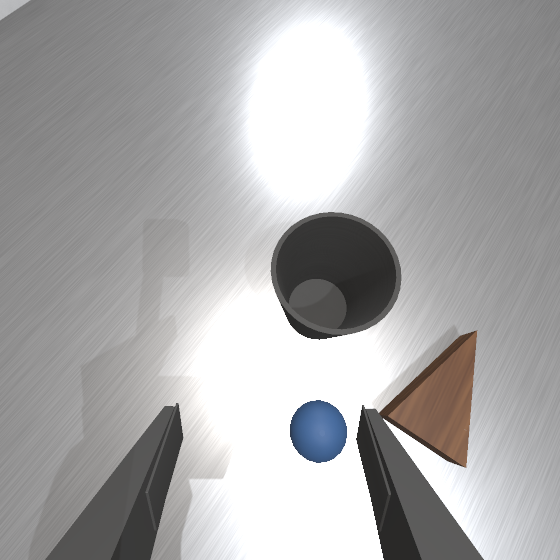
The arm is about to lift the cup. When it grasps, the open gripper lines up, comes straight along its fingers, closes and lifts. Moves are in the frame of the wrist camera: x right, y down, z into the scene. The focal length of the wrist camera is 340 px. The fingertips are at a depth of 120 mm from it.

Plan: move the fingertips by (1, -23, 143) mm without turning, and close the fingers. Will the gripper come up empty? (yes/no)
yes
